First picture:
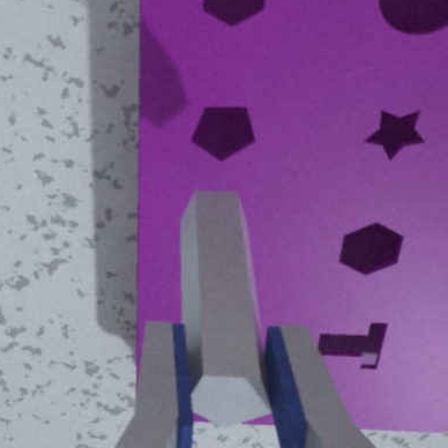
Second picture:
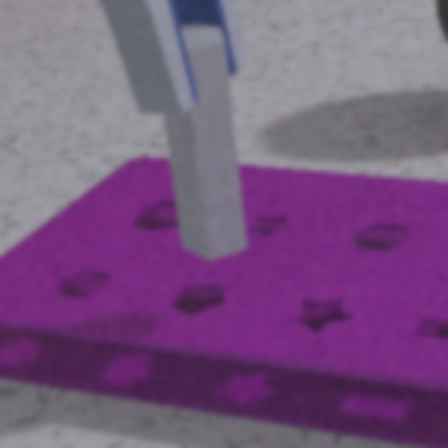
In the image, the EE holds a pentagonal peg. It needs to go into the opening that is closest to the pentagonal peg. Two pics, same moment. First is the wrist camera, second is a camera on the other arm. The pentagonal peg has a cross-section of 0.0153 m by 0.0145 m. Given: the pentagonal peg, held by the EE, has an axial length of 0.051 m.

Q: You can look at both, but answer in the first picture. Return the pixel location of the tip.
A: (214, 213)
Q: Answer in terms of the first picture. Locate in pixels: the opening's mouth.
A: (223, 132)
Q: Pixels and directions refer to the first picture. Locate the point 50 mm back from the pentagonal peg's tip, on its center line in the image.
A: (228, 397)
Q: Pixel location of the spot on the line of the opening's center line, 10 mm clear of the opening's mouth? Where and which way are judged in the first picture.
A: (227, 151)
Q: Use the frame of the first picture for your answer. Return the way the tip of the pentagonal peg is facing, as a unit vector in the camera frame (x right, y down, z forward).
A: [0.11, -0.59, 0.80]
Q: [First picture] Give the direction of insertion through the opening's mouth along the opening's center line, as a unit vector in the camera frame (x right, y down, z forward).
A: [0.09, -0.50, 0.86]
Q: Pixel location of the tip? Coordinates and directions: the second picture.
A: (216, 242)
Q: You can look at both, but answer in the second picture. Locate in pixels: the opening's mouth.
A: (197, 298)
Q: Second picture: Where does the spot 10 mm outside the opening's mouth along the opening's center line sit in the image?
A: (189, 263)
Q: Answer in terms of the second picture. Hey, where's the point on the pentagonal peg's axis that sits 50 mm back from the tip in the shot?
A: (191, 40)
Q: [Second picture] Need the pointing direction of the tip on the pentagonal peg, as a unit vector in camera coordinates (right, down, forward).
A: [-0.02, 0.79, 0.61]
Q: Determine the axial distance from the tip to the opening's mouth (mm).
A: 19.0 mm
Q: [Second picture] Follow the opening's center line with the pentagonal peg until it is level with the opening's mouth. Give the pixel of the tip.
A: (230, 309)
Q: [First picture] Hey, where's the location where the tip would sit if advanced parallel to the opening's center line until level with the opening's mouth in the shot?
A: (208, 172)
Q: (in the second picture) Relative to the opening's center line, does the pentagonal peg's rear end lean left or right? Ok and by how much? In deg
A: right, 4 degrees
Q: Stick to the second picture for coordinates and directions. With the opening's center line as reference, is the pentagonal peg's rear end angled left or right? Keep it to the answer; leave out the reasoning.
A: right
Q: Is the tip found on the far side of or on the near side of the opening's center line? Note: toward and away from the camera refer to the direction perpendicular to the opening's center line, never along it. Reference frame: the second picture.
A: near side
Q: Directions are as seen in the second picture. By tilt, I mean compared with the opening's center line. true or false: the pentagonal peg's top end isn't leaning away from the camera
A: true
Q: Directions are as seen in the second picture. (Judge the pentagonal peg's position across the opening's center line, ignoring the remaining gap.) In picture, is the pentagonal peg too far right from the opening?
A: Yes
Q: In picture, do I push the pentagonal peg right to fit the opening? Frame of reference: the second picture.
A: No
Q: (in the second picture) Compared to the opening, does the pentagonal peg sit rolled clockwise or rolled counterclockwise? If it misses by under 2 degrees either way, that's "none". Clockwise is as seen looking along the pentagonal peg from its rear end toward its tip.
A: none
